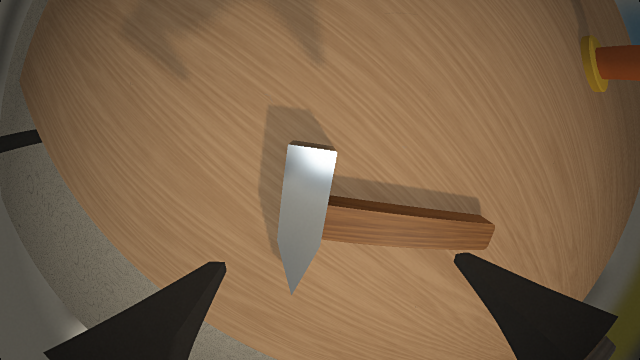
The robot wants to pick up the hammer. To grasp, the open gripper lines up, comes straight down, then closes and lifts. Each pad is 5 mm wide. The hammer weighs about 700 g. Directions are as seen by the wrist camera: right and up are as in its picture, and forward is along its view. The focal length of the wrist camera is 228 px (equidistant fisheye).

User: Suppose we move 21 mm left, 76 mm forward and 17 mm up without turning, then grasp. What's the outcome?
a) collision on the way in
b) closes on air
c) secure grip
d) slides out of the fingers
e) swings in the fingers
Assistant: c

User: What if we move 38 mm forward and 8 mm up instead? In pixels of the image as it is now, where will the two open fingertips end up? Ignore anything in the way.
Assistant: (251, 226) and (419, 222)

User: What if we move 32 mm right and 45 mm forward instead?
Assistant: (312, 239) and (457, 230)

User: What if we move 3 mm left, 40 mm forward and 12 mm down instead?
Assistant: (250, 259) and (411, 255)

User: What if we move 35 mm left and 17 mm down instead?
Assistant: (162, 289) and (370, 304)
